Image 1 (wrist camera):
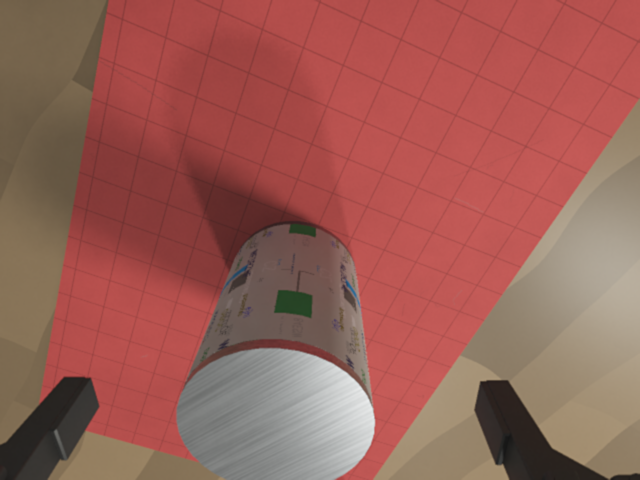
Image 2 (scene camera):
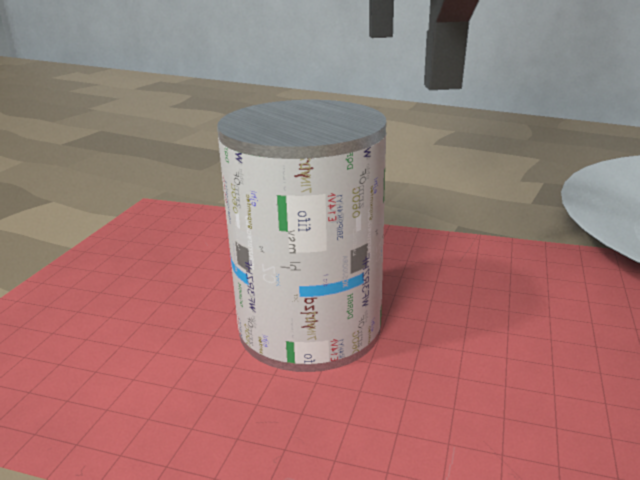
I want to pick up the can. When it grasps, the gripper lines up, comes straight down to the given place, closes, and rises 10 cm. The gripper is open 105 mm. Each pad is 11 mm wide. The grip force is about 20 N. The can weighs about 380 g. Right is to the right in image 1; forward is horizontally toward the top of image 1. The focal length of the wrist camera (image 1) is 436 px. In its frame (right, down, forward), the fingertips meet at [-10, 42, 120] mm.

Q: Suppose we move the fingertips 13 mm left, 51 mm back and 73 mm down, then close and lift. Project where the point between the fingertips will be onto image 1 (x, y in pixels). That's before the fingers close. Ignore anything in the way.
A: [274, 358]

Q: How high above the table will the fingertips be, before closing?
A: 64 mm

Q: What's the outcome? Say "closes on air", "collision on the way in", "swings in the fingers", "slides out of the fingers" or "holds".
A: holds
